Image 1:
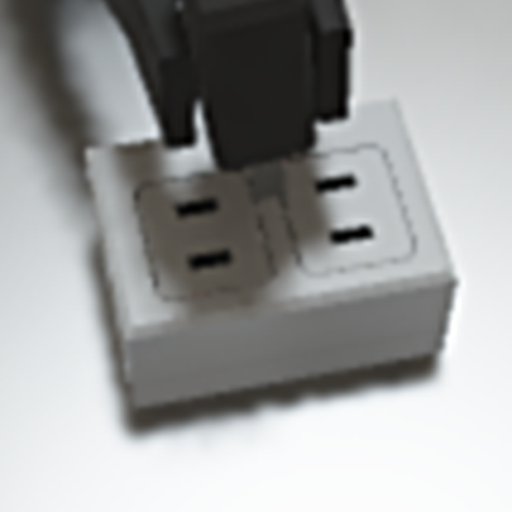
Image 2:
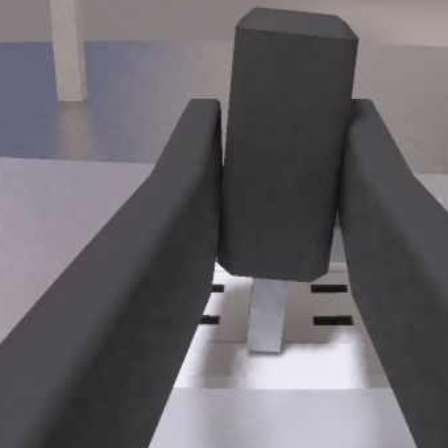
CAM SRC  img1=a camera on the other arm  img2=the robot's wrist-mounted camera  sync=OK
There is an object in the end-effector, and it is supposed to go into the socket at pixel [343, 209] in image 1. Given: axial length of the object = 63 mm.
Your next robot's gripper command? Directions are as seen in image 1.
Tilt the object's top 4° to the right and 6° away from the viewer, pivoting on its tip. Move the object 16.2 mm to the right and 8.1 mm toward the viewer. Then slide it straight in.
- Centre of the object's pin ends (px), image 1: [262, 169]
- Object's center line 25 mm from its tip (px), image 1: [252, 95]
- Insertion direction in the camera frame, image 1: [0.01, 0.54, 0.84]
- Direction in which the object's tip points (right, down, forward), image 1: [0.09, 0.45, 0.89]
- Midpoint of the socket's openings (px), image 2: [202, 303]
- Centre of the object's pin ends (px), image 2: [263, 333]
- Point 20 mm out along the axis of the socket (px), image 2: [198, 221]
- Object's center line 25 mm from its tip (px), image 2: [275, 218]
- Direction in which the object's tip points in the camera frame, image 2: [-0.10, 0.96, 0.26]
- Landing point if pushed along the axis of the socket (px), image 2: [263, 336]
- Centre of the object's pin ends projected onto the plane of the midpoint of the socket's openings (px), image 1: [262, 172]

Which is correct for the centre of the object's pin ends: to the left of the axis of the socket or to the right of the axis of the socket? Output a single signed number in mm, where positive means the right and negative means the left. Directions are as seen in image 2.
12.4
